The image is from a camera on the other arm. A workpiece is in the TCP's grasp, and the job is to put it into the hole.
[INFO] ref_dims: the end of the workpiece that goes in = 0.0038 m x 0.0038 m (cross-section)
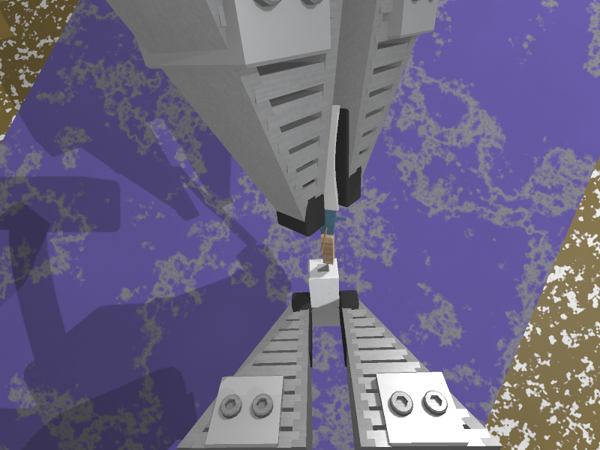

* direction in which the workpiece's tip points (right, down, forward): [0.10, 0.58, 0.81]

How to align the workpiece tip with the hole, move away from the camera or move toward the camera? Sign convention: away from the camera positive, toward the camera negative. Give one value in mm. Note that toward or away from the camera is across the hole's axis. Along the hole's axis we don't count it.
-1

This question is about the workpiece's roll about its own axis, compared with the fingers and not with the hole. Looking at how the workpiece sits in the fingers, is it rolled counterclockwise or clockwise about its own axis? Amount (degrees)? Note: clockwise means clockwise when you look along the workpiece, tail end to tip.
Can't tell exactly from this view: probably between 6° counterclockwise and 41° counterclockwise. A closer look or another angle would help.
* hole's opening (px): [323, 267]

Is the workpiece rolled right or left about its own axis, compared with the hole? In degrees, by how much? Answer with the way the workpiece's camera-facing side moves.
Unclear from this view: probably between 33° left and 2° right. A closer look or another angle would help.

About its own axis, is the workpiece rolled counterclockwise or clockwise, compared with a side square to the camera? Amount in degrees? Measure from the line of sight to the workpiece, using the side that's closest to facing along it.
Unclear from this view: probably between 18° clockwise and 17° counterclockwise. A closer look or another angle would help.
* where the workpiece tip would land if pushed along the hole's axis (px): [329, 266]
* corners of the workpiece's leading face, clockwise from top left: [324, 254], [334, 256], [333, 264], [323, 263]

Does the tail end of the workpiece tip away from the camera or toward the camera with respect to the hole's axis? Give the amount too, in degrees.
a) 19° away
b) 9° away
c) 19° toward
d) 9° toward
c

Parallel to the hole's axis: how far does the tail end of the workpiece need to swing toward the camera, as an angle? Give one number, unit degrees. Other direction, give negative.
-19

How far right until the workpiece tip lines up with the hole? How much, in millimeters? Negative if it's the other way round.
-2

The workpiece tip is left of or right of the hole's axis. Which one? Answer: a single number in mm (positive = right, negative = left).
2
